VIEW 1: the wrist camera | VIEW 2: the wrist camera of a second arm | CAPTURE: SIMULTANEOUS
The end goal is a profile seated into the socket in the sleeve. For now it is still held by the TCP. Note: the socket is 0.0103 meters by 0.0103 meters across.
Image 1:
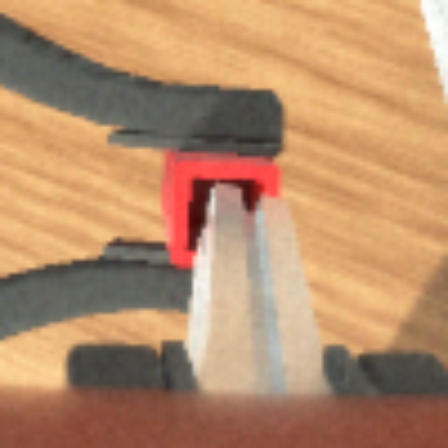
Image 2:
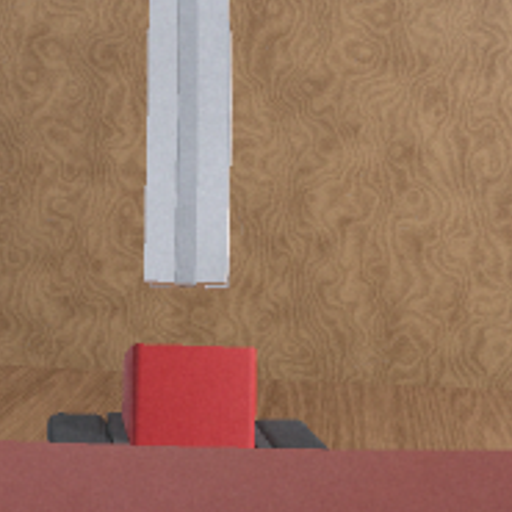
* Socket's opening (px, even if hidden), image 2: (187, 351)
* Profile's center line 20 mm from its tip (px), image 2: (190, 130)
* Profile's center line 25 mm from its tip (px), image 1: (243, 260)
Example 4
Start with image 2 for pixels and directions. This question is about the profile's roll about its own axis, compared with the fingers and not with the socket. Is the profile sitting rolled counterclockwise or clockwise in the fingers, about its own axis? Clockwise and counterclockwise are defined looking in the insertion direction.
Clockwise
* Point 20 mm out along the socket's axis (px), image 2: (190, 193)
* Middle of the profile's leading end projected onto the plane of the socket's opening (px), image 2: (186, 352)
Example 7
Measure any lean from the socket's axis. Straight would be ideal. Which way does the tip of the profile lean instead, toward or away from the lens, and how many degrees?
Away from the lens, 3.9°
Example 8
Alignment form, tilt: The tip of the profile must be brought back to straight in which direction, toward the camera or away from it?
The tip must be brought back 3.9° toward the camera.
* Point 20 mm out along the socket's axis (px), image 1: (235, 241)
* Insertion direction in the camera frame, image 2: [-0.04, 0.99, -0.16]
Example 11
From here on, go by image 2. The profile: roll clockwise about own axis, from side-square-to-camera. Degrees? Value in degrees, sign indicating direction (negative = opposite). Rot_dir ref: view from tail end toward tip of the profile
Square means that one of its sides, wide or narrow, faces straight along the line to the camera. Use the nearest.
+4.2
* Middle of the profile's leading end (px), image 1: (241, 226)
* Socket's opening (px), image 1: (225, 215)
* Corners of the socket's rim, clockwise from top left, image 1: (190, 177), (264, 180), (260, 253), (186, 250)
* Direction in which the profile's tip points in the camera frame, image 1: [0.11, -0.11, 0.99]
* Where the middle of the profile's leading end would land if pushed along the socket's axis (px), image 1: (237, 216)
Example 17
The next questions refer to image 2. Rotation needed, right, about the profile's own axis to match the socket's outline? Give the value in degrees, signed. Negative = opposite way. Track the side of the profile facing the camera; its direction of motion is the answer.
+12.0
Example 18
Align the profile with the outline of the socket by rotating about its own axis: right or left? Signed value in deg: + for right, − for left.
+12.0
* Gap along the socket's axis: 8.4 mm
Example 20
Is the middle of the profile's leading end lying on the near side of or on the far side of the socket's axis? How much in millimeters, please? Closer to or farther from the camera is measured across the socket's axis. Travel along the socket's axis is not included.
1.6 mm to the far side
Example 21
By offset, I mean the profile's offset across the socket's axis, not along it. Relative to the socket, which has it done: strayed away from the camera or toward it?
away
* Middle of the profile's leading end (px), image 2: (187, 285)
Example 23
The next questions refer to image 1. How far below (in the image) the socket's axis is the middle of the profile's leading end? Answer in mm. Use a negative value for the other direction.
+0.1
